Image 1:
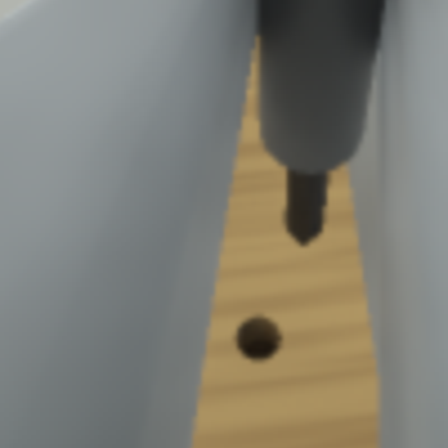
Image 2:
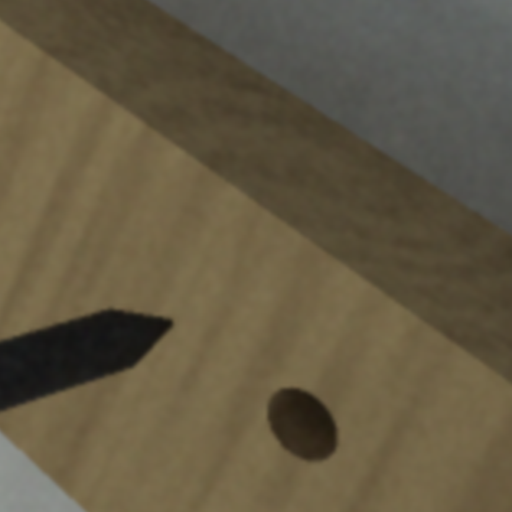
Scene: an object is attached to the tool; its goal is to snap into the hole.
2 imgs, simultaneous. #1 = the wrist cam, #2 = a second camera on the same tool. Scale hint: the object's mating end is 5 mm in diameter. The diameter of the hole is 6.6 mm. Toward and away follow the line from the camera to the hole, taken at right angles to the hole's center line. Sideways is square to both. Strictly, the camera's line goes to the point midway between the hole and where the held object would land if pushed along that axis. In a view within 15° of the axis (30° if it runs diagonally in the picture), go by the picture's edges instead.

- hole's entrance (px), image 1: [258, 338]
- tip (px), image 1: [302, 244]
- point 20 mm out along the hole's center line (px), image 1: [255, 316]
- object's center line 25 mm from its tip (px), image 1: [308, 165]
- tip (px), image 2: [170, 322]
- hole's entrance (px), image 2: [301, 424]
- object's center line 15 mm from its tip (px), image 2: [63, 356]
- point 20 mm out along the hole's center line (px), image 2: [196, 507]
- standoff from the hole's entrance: 12 mm
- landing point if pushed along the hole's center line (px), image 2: [232, 284]
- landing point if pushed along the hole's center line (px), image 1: [301, 262]
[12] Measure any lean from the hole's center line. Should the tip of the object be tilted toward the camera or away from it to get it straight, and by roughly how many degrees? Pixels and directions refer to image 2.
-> Away from the camera, 2°
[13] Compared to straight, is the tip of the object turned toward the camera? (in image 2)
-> Yes
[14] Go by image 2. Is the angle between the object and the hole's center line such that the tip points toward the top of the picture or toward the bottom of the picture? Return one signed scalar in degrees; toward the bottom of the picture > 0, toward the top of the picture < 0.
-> 8
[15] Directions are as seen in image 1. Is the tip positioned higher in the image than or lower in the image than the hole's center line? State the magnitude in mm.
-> 11 mm higher
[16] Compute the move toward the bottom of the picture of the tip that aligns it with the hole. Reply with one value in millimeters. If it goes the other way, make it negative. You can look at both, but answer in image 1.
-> 11
